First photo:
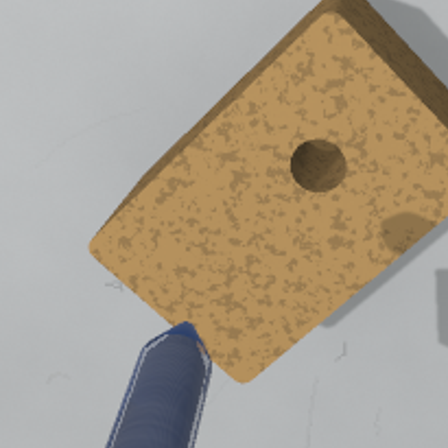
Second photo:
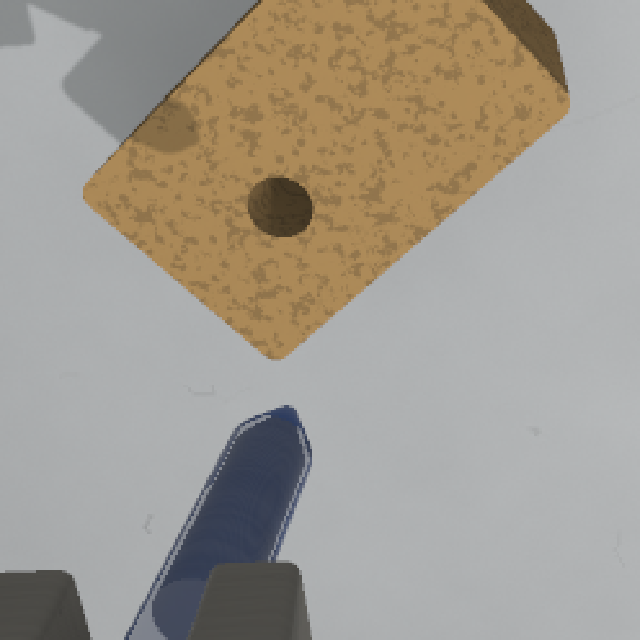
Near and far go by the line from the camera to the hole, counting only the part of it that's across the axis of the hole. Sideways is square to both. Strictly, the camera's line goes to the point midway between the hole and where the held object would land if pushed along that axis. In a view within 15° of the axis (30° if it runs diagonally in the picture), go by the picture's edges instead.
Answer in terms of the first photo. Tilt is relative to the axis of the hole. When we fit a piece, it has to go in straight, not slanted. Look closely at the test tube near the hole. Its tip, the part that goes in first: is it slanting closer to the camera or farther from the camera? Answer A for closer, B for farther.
A
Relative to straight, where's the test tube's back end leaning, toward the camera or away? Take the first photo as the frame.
It's leaning away from the camera.
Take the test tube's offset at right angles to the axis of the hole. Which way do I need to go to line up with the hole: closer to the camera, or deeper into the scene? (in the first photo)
Closer to the camera.
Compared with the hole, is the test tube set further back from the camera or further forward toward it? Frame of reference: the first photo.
Further back
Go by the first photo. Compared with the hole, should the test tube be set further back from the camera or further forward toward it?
Further forward
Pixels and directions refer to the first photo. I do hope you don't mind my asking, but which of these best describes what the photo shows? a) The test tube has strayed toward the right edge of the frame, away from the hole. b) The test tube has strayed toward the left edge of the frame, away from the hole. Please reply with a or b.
b
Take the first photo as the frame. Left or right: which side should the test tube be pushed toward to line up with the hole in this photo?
right
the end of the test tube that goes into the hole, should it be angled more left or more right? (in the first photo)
right
